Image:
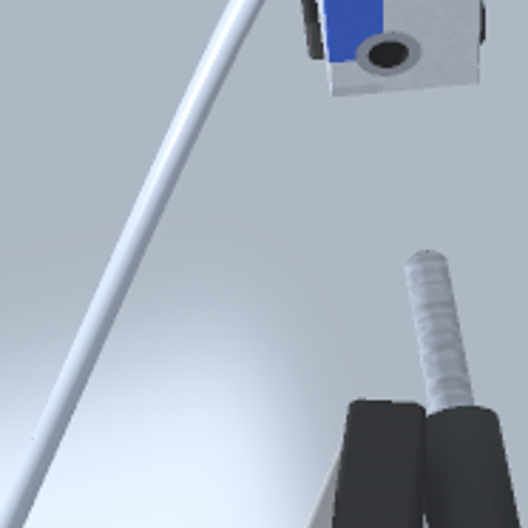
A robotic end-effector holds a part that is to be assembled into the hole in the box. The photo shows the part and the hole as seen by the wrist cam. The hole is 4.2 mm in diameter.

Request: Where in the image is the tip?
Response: (425, 258)

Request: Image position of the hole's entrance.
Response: (388, 54)

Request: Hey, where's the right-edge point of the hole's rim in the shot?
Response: (408, 51)

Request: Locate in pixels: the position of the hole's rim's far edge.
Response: (390, 67)

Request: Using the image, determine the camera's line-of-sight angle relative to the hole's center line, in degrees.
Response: 48.6 degrees

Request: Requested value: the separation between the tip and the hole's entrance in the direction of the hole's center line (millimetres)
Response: 26 mm

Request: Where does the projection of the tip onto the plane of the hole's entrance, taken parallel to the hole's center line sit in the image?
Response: (388, 54)

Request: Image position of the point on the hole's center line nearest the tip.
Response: (424, 259)

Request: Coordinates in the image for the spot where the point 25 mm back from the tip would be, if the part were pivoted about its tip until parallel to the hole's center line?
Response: (467, 500)

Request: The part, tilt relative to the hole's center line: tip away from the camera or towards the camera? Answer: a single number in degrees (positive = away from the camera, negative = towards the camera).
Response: 0.0

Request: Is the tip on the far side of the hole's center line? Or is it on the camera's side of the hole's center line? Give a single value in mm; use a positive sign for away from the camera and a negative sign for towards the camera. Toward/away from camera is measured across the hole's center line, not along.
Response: 0

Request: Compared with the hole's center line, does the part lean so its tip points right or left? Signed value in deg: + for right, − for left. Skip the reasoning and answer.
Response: -0.2
